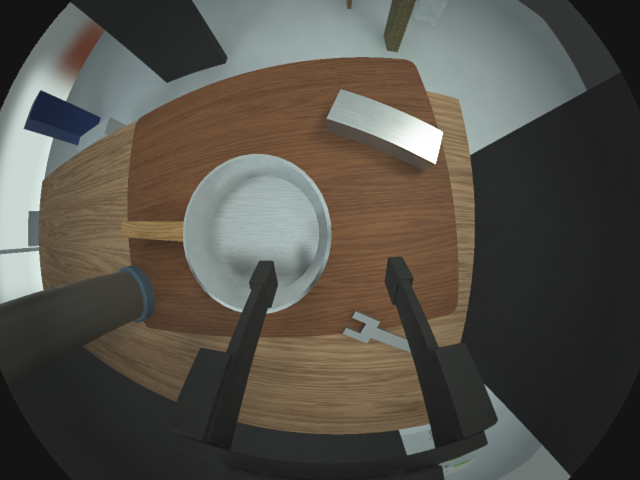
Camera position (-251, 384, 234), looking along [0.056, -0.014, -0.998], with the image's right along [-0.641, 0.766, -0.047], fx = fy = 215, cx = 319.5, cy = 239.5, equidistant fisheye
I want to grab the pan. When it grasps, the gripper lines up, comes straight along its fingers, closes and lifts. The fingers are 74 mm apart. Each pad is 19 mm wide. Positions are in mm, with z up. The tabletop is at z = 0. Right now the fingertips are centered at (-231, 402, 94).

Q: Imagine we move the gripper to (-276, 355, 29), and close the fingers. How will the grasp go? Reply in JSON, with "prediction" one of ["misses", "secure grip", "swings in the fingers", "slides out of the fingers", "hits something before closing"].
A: {"prediction": "swings in the fingers"}

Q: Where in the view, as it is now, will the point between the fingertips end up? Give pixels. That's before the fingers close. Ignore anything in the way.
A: (323, 192)
